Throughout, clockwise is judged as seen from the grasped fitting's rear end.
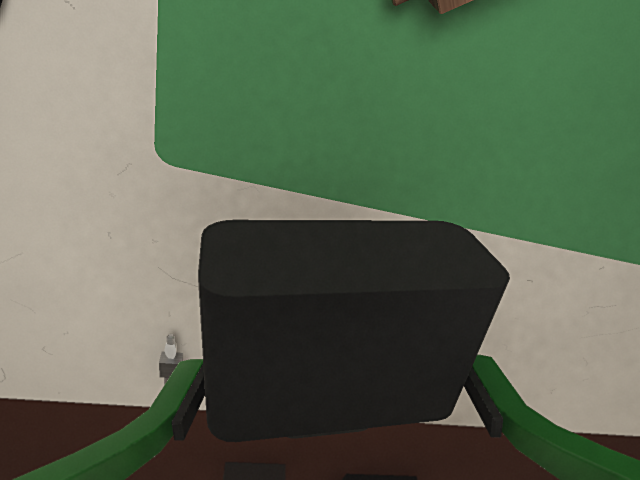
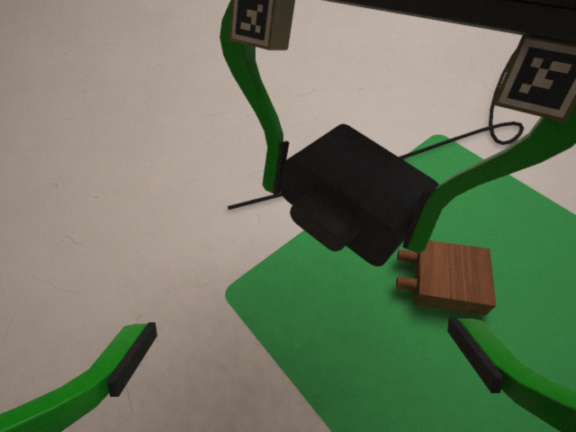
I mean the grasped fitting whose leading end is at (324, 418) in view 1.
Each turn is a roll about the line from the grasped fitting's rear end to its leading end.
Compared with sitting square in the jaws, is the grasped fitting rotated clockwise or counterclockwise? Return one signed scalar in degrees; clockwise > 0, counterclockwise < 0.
-11.4
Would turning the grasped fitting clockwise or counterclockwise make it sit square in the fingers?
clockwise
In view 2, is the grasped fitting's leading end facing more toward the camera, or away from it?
toward
